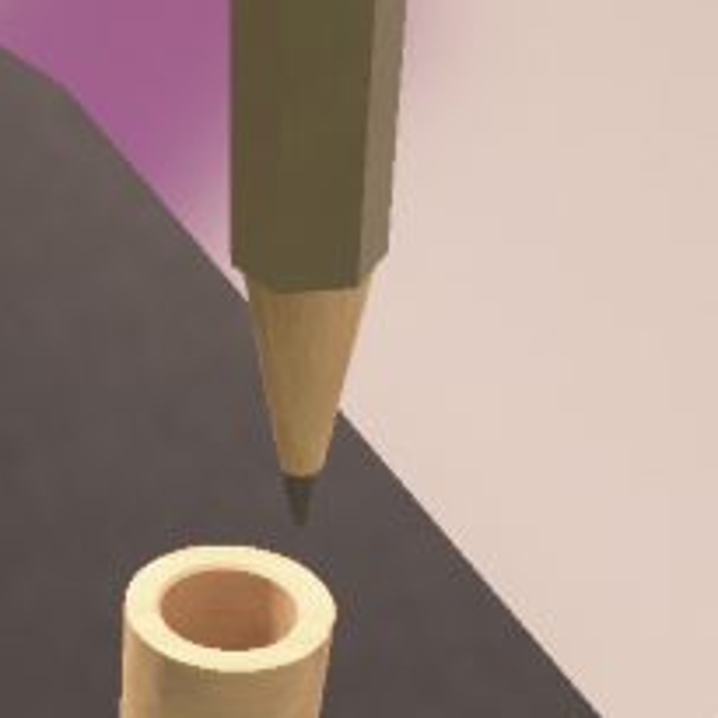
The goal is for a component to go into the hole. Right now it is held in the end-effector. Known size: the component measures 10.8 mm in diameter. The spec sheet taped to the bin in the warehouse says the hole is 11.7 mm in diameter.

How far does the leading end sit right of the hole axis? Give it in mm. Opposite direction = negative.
4.9
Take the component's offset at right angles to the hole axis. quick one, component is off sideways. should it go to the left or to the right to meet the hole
to the left
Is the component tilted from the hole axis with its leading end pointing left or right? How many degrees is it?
Right, 4 degrees
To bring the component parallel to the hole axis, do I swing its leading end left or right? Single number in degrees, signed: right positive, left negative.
-4
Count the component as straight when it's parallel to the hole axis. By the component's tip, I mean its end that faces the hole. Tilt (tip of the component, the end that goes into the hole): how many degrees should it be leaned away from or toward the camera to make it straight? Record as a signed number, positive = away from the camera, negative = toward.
-3°
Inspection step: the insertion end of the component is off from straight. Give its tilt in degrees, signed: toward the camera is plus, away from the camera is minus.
-3°
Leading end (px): (299, 522)
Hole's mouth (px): (229, 605)
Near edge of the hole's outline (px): (223, 647)
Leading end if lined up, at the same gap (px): (237, 519)
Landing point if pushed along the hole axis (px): (288, 608)
